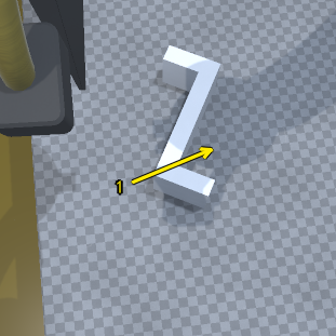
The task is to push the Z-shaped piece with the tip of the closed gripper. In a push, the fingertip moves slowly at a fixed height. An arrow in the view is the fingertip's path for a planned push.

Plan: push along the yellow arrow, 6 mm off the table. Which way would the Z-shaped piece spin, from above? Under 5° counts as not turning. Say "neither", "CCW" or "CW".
CCW
